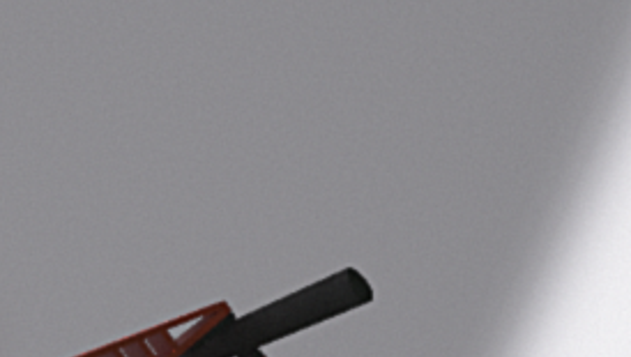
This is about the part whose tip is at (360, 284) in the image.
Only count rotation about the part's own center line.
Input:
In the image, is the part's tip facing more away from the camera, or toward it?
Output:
Toward
